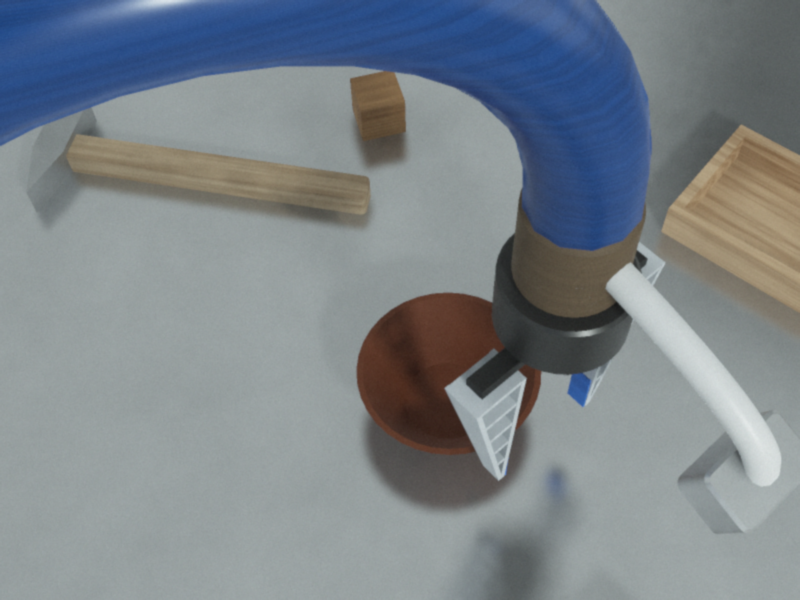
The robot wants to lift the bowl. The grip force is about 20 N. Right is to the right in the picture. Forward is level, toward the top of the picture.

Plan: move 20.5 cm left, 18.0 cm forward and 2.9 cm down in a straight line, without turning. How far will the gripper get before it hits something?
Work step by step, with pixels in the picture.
Path of the gripper's tip: [537, 432] to [194, 201]
Height above the table: 5.0 cm to 2.1 cm
After 8.8 cm, a finger hits the bowl at [363, 373].
Answer: About 8.8 cm
